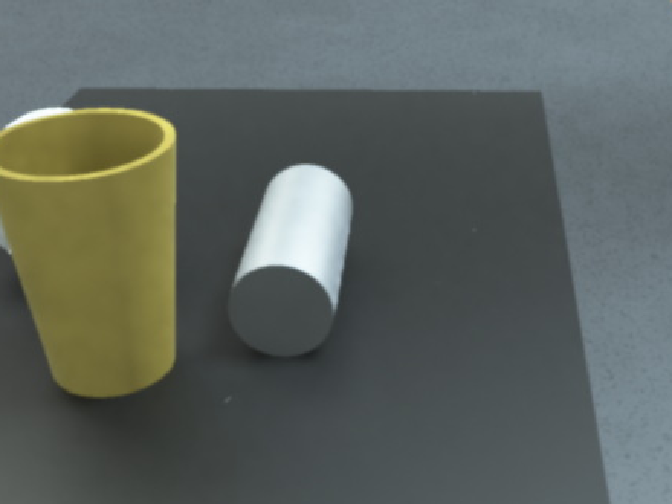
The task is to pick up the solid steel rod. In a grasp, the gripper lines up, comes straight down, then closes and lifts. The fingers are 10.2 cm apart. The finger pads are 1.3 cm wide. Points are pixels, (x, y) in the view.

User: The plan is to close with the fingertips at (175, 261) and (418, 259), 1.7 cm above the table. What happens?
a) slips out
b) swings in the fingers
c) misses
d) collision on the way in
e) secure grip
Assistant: e
